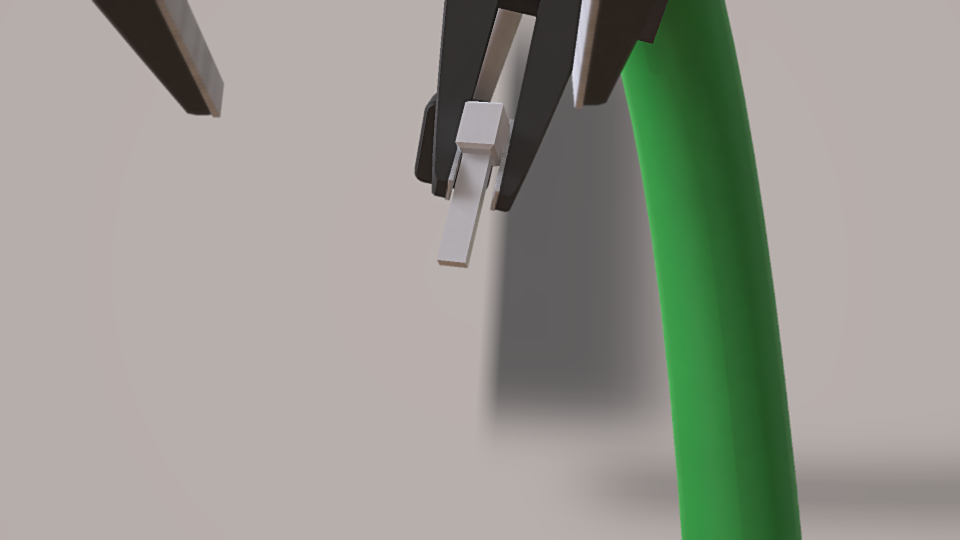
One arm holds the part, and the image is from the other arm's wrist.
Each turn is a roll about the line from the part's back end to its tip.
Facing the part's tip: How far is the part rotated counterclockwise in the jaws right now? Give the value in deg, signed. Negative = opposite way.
18

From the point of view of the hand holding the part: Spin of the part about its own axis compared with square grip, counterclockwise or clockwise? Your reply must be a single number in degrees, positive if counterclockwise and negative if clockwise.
-18

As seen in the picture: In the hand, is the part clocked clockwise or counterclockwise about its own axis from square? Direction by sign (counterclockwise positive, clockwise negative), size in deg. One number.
18

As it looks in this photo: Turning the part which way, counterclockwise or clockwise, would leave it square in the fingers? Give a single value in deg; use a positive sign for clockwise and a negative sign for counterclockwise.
18
